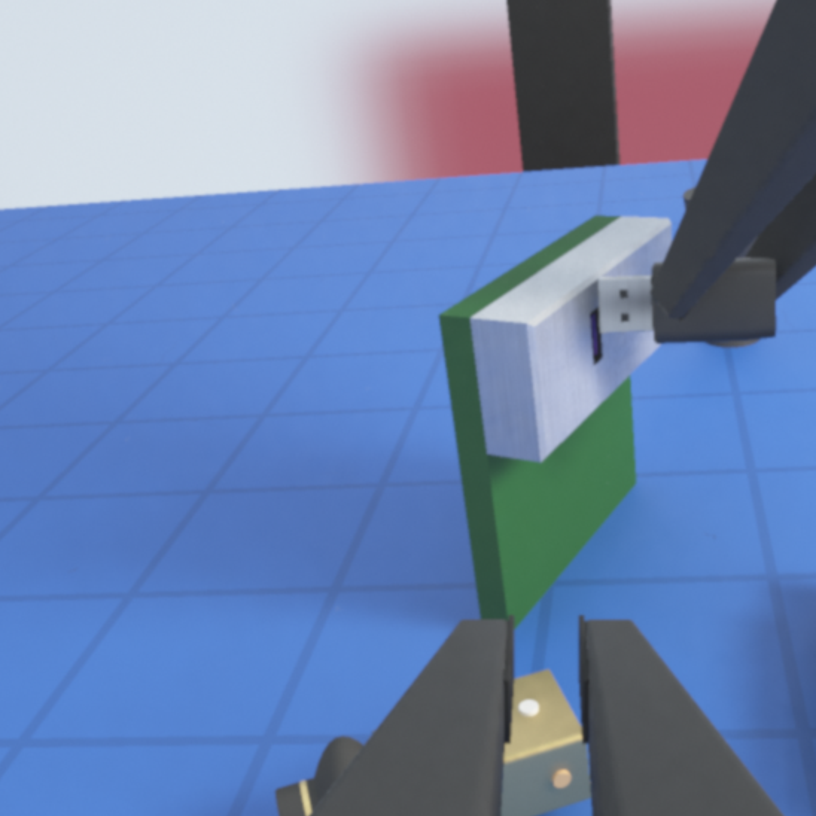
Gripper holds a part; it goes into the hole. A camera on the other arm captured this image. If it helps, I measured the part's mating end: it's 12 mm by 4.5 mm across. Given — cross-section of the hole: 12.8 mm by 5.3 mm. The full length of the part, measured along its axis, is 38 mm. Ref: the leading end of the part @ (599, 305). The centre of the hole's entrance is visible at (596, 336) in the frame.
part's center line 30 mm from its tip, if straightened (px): (728, 315)

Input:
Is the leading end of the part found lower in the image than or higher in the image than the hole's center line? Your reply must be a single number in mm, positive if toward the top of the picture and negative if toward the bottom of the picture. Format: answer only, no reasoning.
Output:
6.9

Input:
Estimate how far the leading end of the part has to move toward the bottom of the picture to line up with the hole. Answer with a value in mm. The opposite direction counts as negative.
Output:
6.9
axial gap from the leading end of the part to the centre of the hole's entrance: 1.2 mm

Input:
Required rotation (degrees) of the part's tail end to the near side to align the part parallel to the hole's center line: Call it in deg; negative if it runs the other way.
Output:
18

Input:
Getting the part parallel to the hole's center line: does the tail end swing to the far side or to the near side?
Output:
near side

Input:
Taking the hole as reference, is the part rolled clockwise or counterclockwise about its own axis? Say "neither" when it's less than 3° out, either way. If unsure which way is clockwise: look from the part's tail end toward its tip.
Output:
clockwise

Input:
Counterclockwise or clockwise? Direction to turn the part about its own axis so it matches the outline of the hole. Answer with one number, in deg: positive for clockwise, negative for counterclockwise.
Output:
-11
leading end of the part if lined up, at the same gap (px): (601, 336)
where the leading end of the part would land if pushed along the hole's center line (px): (594, 304)

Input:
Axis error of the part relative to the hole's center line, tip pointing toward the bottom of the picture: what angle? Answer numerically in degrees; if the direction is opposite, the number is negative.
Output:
7

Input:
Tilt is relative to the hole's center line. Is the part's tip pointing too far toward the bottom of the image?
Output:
Yes

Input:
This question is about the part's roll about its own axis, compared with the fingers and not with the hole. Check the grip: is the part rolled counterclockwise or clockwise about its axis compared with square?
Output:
counterclockwise
